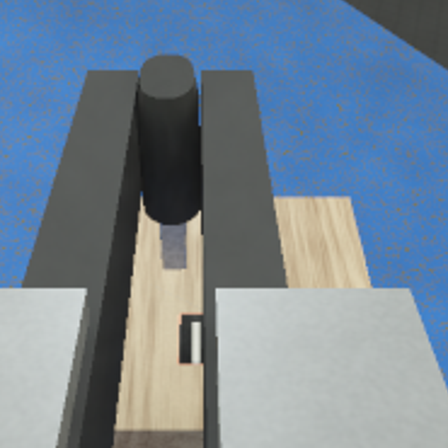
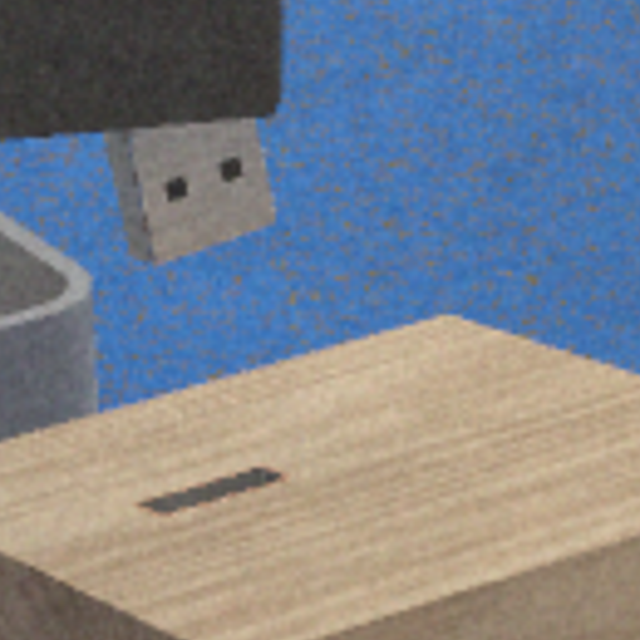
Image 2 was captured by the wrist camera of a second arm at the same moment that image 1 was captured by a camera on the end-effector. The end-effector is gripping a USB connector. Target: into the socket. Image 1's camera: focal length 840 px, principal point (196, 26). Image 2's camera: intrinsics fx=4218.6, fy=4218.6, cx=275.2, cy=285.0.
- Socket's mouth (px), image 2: (213, 491)
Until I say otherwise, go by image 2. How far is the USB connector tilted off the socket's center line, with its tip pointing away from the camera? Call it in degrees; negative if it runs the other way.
1
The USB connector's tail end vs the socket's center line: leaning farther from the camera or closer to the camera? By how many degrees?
Closer, 1°
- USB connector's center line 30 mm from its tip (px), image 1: (168, 117)
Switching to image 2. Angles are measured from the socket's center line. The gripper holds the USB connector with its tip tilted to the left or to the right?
The tip is tilted to the right.
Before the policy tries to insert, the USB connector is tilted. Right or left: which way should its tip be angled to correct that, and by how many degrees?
Left, 5 degrees
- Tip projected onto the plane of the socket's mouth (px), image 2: (234, 472)
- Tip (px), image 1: (175, 244)
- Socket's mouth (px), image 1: (191, 338)
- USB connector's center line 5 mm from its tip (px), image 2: (192, 183)
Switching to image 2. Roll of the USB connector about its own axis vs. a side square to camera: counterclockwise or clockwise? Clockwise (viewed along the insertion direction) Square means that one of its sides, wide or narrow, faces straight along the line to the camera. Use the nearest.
Counterclockwise
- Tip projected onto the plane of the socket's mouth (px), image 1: (176, 322)
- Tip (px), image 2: (204, 241)
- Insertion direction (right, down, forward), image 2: [0.12, 0.96, 0.26]
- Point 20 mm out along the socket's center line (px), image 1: (191, 260)
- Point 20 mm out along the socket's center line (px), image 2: (182, 259)
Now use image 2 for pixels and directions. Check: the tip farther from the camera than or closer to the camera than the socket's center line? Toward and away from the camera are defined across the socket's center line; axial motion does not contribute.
Farther
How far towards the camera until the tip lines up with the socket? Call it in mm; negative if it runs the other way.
4.4
